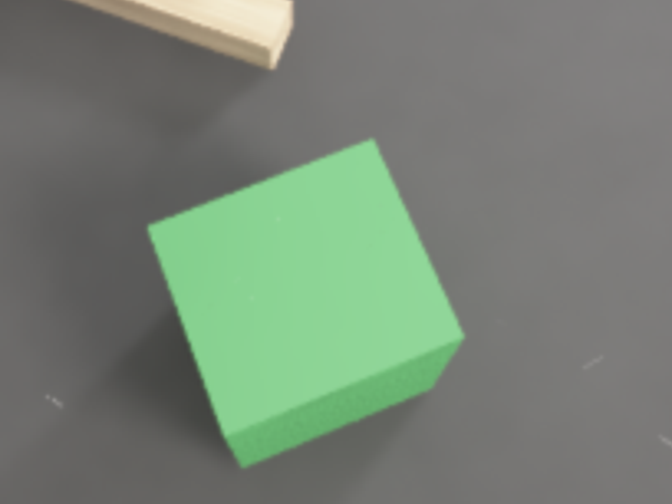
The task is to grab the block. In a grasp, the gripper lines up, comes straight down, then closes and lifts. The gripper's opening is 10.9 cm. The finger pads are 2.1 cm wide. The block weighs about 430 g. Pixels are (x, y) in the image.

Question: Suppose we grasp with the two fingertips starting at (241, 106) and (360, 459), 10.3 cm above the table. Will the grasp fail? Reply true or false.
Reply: true
